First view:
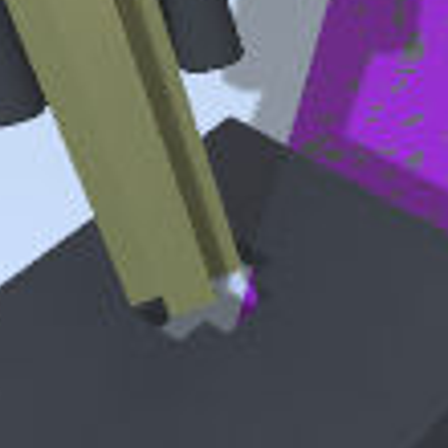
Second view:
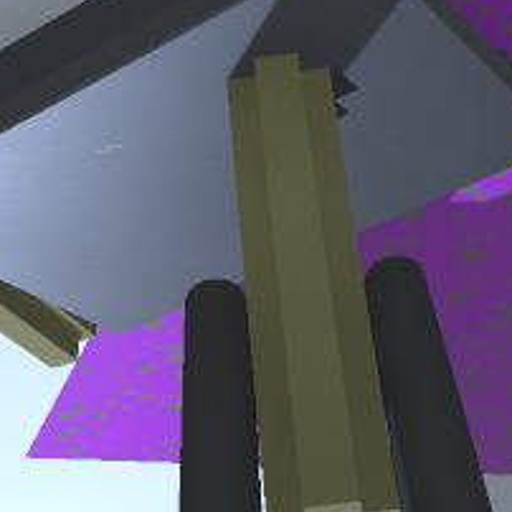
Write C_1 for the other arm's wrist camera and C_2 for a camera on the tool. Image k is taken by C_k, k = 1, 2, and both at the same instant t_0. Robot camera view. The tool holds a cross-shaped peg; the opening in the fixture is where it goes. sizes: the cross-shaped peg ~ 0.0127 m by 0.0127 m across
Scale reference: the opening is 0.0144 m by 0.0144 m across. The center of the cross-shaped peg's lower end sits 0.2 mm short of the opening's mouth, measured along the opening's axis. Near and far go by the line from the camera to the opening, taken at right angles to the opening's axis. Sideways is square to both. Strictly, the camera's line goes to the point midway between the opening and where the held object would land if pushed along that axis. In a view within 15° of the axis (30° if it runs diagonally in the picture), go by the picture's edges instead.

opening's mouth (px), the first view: (206, 286)
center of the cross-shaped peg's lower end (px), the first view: (183, 271)
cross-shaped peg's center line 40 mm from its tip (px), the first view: (90, 16)
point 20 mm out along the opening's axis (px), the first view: (166, 170)
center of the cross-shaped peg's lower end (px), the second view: (279, 86)
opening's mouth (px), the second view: (296, 99)
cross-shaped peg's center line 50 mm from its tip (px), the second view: (331, 498)
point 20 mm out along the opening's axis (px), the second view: (315, 239)
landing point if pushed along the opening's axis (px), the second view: (279, 85)
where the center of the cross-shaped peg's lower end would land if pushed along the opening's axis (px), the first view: (183, 272)
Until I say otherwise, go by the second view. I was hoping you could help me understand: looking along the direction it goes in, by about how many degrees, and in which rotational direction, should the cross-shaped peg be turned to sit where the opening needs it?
31° counterclockwise
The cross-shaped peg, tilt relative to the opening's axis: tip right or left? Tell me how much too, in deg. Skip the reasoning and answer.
0 degrees
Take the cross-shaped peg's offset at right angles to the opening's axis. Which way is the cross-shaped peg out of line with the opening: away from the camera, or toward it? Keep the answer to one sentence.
It is out of line toward the camera.
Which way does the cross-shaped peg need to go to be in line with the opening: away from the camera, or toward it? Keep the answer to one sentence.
It needs to go away from the camera.
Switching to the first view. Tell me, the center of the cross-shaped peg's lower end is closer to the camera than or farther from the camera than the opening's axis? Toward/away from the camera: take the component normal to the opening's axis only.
farther
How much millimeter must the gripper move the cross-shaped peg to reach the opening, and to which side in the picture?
1.9 mm to the right
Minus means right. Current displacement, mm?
1.9 mm
